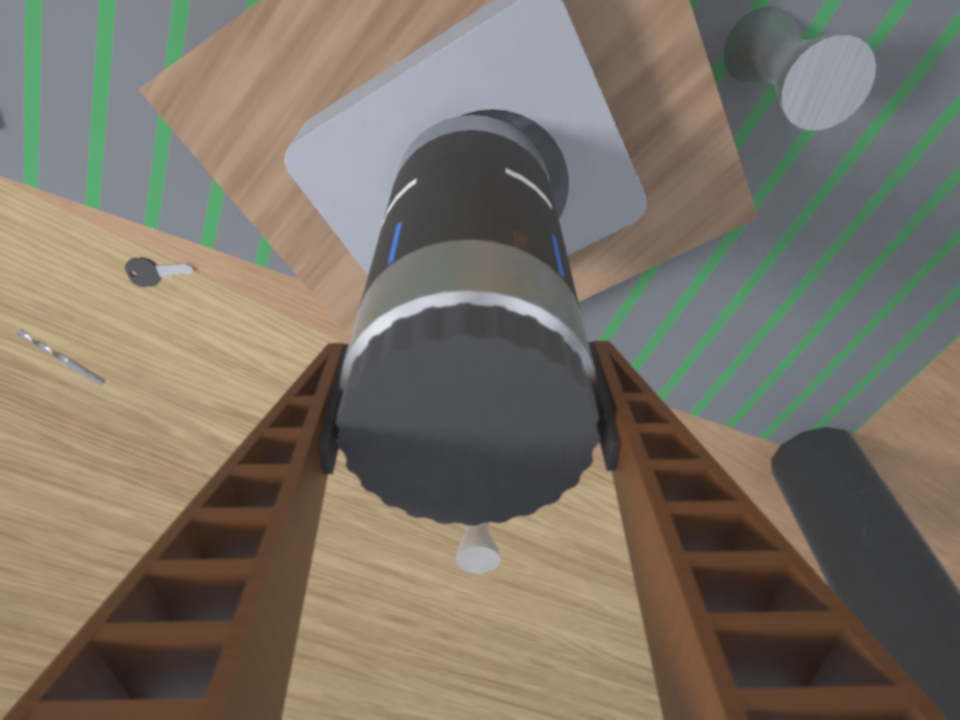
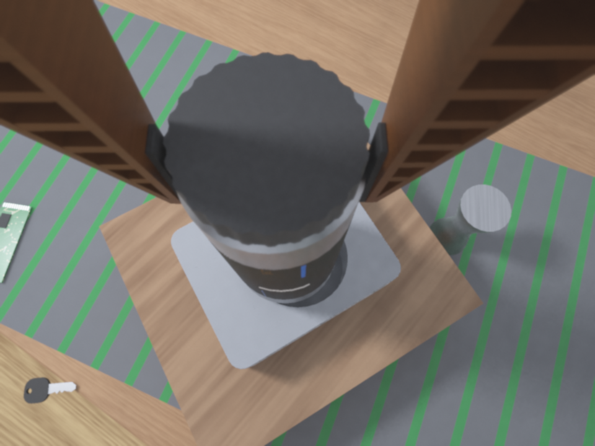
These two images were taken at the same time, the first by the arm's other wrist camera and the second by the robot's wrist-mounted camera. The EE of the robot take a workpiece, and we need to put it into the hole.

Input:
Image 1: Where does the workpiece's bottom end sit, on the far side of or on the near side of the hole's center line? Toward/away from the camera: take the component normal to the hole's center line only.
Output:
near side
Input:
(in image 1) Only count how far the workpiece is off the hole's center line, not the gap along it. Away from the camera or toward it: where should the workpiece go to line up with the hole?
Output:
Away from it
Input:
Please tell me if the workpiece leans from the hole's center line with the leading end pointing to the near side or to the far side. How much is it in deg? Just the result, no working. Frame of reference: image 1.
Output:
0 degrees
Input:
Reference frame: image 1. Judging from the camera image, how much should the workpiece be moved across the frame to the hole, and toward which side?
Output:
7 mm toward the right
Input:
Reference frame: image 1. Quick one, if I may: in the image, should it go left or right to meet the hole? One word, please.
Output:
right
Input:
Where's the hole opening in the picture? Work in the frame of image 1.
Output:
(490, 190)
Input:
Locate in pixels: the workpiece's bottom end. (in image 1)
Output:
(472, 192)
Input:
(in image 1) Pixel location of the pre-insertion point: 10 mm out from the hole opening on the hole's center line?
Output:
(491, 200)
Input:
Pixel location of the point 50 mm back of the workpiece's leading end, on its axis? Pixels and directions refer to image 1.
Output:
(471, 250)
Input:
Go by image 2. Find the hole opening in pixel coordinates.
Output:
(297, 256)
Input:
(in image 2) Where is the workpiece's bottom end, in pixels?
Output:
(285, 253)
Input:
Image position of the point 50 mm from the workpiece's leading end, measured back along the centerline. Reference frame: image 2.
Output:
(281, 230)
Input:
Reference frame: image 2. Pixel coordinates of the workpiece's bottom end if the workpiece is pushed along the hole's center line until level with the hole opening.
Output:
(285, 255)
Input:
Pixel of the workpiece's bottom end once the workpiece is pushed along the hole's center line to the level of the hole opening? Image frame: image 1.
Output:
(472, 188)
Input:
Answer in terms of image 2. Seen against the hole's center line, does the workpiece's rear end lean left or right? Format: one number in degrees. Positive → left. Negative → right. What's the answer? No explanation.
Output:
1
